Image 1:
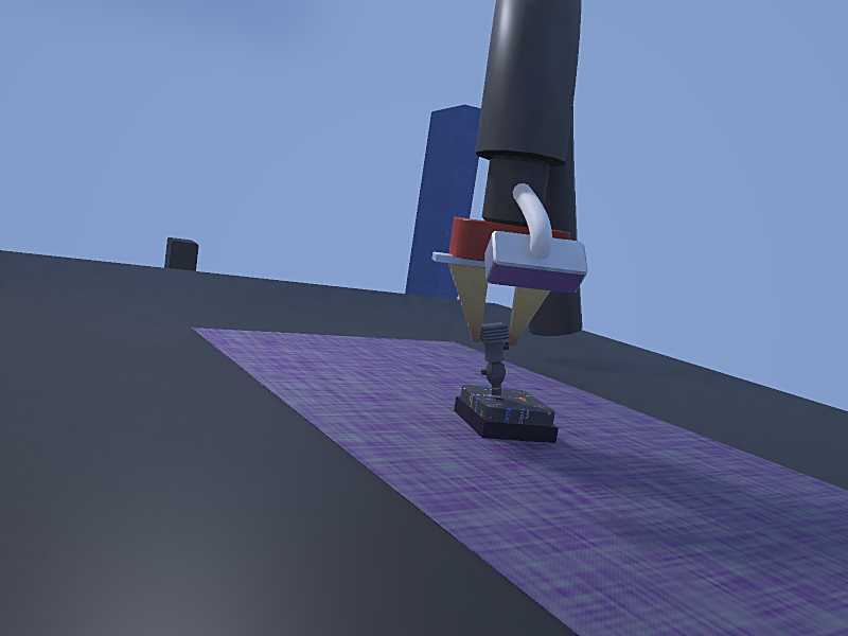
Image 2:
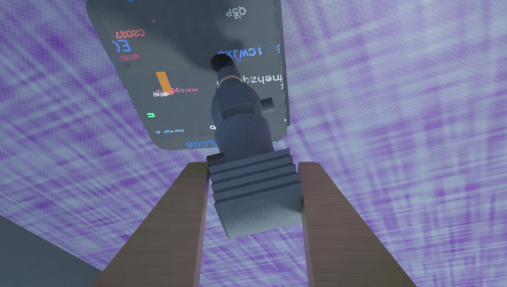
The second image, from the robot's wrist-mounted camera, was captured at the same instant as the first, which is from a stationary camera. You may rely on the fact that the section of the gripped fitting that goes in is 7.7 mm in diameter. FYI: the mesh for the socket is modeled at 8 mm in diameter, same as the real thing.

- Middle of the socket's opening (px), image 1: x=499, y=399
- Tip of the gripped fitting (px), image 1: x=496, y=394
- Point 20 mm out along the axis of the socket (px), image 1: x=503, y=374
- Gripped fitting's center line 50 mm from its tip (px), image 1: x=493, y=332
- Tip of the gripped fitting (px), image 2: x=228, y=75
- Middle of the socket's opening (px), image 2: x=222, y=63
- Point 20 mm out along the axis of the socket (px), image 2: x=216, y=103
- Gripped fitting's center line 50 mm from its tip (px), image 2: x=258, y=196
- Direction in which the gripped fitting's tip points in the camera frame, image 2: [-0.20, -0.72, 0.66]
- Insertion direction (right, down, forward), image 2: [0.02, -0.74, 0.67]
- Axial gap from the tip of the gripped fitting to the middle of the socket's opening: 2.6 mm
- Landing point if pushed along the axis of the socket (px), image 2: x=228, y=70
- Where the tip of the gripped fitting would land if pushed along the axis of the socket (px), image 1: x=496, y=397
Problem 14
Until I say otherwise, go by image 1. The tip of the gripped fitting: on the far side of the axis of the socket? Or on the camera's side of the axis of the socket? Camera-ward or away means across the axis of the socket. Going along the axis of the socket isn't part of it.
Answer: Far side
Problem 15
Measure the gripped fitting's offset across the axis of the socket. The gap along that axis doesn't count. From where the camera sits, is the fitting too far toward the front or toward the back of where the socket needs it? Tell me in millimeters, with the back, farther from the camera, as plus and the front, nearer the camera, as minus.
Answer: +2.1 mm
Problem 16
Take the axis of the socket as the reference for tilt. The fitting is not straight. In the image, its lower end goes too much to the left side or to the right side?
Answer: right
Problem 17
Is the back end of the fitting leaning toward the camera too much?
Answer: Yes
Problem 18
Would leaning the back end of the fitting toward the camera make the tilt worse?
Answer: Yes
